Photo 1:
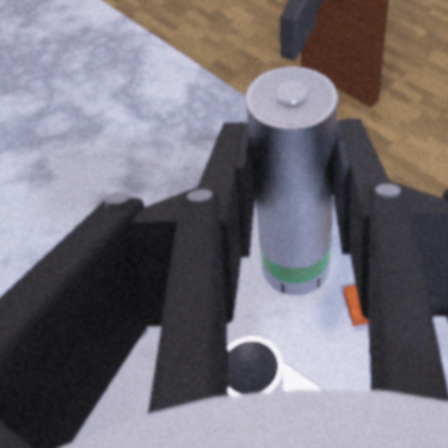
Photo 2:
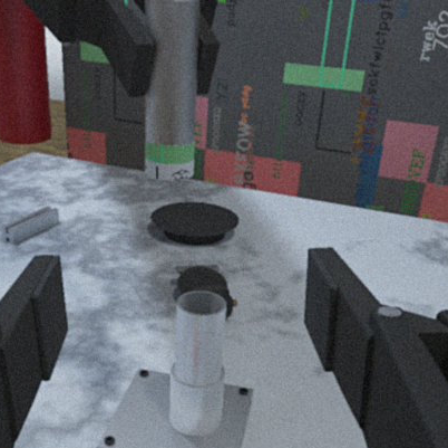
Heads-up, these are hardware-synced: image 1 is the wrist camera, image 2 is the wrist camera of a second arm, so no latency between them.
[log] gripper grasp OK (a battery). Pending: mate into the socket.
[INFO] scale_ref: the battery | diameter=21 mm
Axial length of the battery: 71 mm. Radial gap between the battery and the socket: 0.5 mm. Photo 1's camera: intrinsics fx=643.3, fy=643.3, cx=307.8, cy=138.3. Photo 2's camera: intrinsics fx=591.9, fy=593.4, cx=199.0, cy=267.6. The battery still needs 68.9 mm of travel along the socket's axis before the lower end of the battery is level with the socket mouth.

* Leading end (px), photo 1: [296, 265]
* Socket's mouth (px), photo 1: [250, 367]
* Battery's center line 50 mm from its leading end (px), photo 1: [293, 155]
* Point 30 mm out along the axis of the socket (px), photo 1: [244, 328]
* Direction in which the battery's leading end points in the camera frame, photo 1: [0.00, 0.70, 0.72]
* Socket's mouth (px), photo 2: [201, 303]
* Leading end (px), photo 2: [169, 173]
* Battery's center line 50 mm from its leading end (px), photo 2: [171, 52]
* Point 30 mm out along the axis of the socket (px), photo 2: [204, 248]
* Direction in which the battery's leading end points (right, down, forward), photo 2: [-0.04, 0.89, 0.45]
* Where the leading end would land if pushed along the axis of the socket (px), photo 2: [166, 308]
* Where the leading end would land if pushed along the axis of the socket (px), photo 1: [298, 367]

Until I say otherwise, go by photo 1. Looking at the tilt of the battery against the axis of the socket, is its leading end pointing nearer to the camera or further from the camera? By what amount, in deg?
Further, 1 degree

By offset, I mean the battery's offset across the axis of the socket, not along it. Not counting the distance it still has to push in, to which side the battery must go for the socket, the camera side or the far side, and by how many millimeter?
To the far side, 3 mm.

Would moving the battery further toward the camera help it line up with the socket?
No

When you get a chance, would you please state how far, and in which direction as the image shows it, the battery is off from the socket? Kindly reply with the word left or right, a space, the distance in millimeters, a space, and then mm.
right 19 mm

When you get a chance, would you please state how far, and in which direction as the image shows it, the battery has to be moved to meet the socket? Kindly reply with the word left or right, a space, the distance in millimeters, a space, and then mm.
left 19 mm

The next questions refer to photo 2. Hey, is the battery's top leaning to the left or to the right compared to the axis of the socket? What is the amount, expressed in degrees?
0 degrees

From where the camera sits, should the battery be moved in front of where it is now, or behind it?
behind

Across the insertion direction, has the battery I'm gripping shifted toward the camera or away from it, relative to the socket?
It has shifted toward the camera.
